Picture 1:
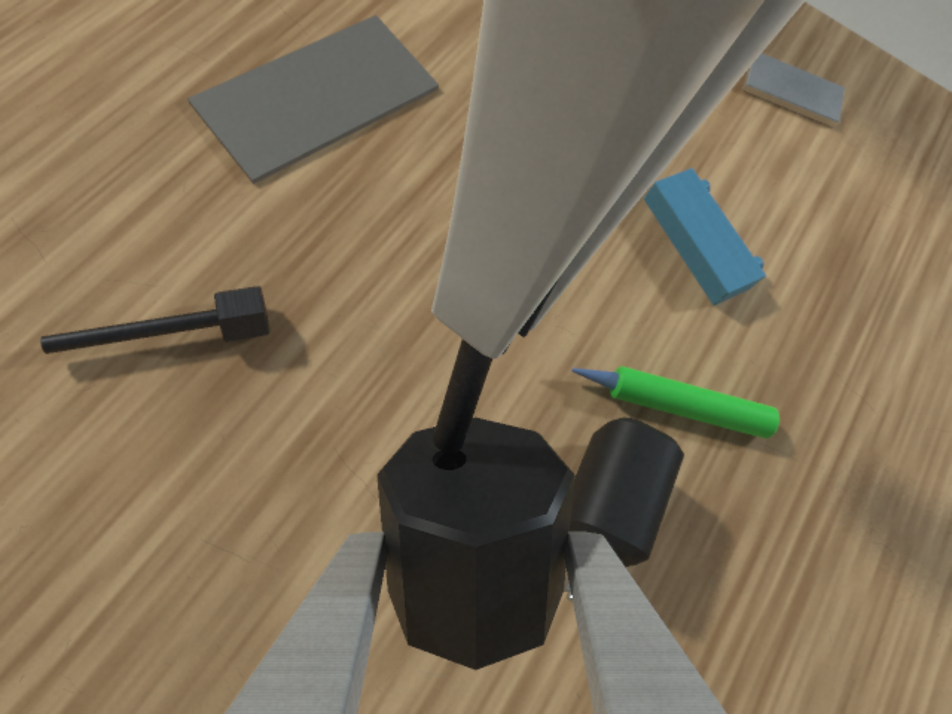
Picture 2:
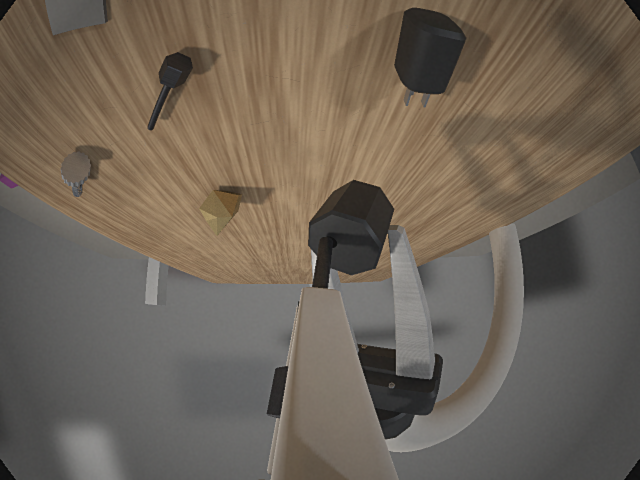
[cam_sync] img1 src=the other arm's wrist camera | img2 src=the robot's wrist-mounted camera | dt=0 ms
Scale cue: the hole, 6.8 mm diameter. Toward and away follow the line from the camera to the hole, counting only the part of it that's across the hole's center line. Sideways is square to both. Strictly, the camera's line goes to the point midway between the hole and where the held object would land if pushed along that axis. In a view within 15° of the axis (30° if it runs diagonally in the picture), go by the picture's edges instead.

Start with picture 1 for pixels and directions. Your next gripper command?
Tilt the grasped object's rear end 14° left and 10° away from the camera, pivoting on its tip. Move the grasped object 2 mm towards the camera. Then guide it straight in.
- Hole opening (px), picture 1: (449, 459)
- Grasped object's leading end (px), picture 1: (447, 440)
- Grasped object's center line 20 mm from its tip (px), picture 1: (472, 365)
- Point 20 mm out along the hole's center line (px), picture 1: (447, 371)
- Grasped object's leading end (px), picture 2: (326, 241)
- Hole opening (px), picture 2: (330, 242)
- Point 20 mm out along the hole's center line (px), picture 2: (312, 271)
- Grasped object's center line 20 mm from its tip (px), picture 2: (321, 277)
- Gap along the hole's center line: 3 mm
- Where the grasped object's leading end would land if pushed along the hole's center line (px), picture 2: (328, 238)
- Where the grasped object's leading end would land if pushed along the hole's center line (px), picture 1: (448, 451)
